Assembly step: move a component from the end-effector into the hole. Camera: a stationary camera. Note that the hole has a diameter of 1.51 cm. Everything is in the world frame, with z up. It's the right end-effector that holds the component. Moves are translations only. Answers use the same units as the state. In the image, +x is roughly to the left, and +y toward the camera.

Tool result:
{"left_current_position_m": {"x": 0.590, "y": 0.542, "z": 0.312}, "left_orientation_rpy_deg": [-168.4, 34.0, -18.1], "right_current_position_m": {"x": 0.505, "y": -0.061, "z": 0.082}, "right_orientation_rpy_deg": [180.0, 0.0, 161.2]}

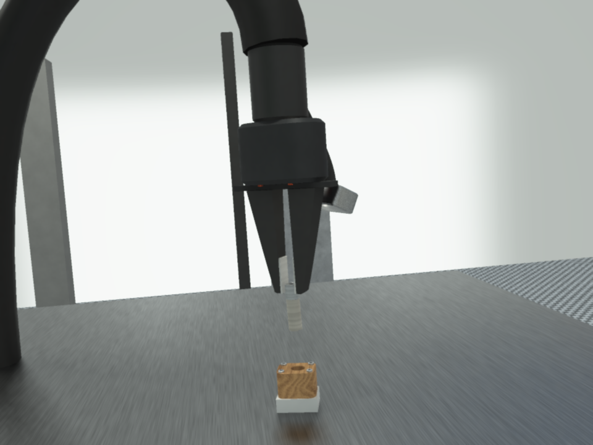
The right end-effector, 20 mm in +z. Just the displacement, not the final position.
{"x": 0.000, "y": 0.000, "z": 0.020}
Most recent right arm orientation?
[180.0, 0.0, 161.2]
